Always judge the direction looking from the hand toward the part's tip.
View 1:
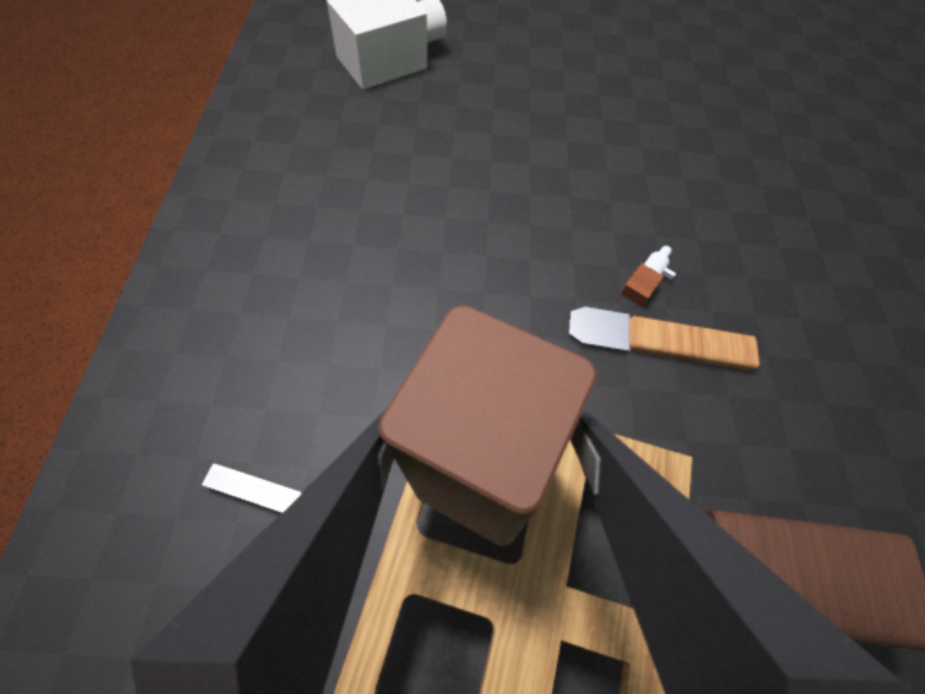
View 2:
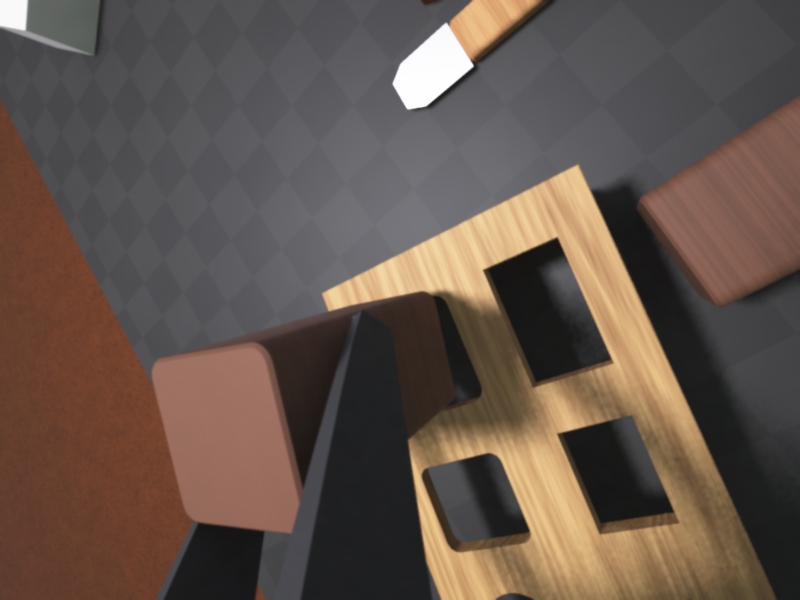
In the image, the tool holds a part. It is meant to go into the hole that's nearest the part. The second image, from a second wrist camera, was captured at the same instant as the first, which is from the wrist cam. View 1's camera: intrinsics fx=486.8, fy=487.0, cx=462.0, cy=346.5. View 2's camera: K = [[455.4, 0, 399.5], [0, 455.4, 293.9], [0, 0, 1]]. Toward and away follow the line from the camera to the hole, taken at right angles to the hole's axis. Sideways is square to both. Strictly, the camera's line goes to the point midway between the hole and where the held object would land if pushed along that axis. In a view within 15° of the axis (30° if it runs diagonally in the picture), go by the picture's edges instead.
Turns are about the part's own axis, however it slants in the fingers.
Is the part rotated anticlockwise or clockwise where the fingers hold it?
clockwise

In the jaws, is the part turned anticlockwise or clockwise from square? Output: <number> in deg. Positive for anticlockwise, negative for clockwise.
-27
